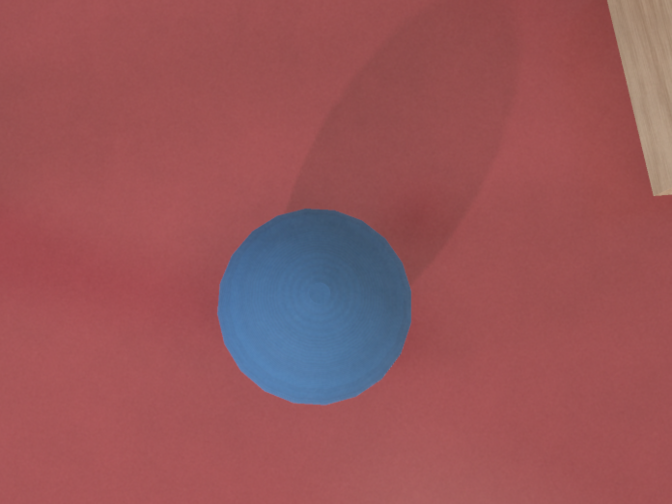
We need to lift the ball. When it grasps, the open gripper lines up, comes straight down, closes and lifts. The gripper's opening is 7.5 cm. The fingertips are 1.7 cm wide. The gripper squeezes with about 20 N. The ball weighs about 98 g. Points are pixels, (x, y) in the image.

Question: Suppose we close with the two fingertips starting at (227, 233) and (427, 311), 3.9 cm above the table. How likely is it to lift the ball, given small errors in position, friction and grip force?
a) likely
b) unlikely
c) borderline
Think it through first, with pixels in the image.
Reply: Way in: clear.
The fingers overlap it by 2.9 cm from their tips.
Width at the pads: 6.5 cm
Once gripped, the pads press on it about 10° from head-on.
Weight: about 98 g
Center of mass: (314, 304), 1.2 cm horizontally from the middle of where it's gripped
The pads can hold that.
Answer: a
